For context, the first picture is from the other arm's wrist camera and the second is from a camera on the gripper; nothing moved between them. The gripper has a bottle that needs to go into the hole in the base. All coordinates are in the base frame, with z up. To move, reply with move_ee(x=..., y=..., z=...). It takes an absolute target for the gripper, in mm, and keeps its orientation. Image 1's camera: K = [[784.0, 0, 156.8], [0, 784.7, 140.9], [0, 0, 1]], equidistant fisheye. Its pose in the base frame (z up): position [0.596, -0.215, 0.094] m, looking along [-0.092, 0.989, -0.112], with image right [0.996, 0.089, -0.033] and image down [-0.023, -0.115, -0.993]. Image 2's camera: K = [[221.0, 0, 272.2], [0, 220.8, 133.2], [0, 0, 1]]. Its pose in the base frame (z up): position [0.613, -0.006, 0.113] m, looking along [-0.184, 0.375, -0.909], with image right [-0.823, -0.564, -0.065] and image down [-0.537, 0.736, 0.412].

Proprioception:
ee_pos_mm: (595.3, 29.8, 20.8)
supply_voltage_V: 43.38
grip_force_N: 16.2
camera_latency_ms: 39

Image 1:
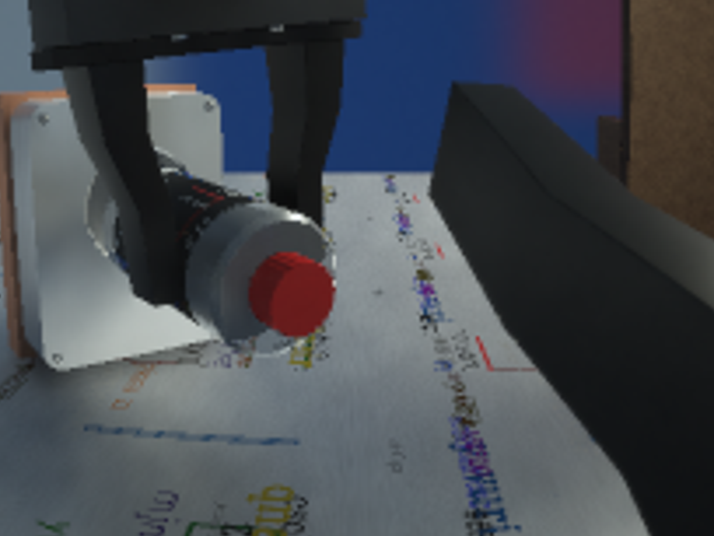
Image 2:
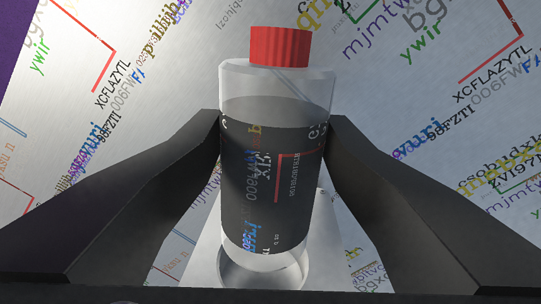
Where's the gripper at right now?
(595.3, 29.8, 20.8)
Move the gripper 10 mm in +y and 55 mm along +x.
move_ee(x=650.3, y=39.8, z=20.8)
